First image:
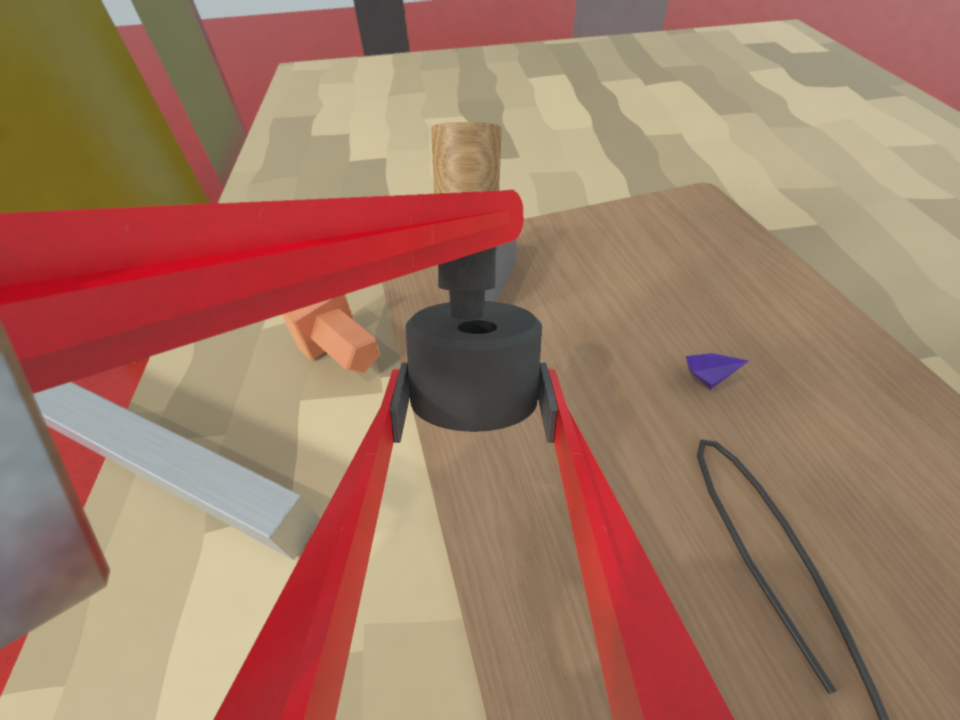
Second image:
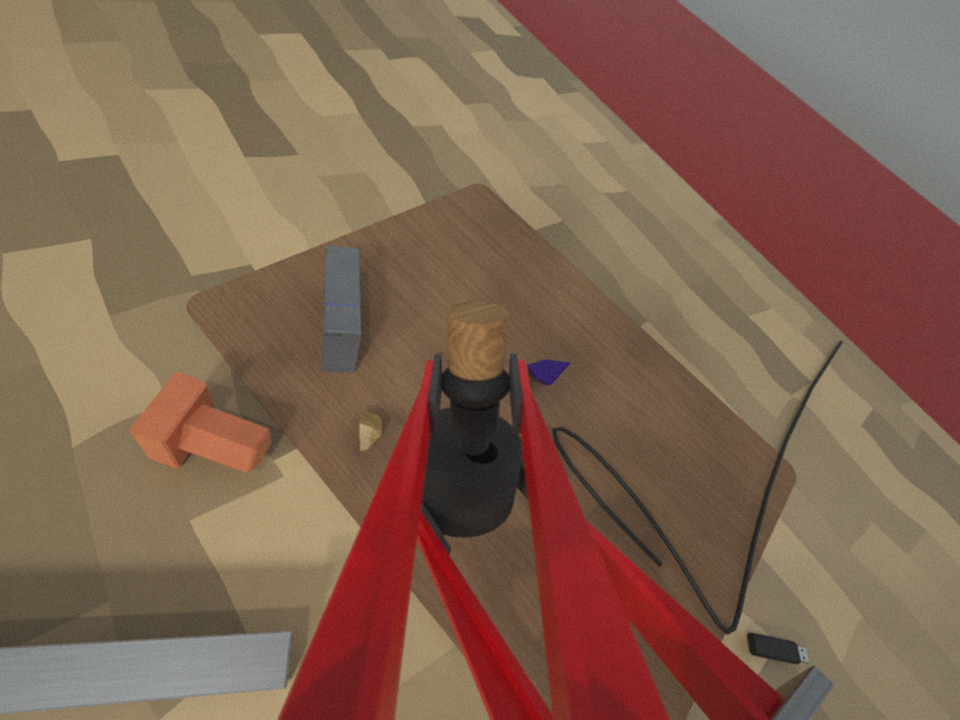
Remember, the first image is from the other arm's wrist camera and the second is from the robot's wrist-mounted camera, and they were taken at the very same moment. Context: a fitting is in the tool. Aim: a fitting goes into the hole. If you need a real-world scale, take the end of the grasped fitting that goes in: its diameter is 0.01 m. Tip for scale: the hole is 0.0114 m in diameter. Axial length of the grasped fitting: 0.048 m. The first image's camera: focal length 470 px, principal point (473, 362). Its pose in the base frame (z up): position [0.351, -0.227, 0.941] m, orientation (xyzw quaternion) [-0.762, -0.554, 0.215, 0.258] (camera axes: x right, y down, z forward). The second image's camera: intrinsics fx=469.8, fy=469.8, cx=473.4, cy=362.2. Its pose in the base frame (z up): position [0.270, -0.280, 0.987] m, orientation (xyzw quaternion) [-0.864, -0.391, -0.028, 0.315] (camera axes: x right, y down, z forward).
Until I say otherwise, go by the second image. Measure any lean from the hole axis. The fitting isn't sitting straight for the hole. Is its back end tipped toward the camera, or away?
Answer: Away
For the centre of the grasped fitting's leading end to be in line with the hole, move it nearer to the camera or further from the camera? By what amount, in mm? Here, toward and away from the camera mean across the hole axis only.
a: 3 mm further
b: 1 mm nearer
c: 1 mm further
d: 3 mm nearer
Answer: c
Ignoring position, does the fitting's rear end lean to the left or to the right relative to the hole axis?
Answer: left
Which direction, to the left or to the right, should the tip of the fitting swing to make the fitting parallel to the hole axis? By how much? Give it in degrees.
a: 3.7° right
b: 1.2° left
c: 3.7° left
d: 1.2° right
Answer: c
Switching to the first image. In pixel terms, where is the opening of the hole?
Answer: (477, 326)
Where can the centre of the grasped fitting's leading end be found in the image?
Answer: (467, 315)
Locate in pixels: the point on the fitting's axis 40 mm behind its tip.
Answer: (466, 163)
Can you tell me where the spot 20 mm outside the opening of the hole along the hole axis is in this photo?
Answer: (477, 256)
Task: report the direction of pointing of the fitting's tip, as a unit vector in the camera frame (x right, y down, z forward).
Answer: [0.00, 0.95, 0.31]
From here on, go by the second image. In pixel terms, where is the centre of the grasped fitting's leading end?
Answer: (473, 446)
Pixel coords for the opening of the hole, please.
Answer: (481, 451)
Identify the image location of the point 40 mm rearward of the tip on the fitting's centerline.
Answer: (476, 338)
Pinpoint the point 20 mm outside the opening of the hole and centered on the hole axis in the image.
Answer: (486, 405)
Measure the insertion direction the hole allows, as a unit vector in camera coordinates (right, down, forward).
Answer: [-0.08, 0.84, 0.53]
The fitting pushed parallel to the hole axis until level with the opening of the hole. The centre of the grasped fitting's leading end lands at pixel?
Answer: (472, 452)
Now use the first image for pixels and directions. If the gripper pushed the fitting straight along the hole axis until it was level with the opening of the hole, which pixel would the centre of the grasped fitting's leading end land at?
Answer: (467, 325)
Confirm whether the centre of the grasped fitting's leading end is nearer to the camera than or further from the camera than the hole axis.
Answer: further
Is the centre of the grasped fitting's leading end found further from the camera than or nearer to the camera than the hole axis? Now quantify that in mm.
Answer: further, 1 mm
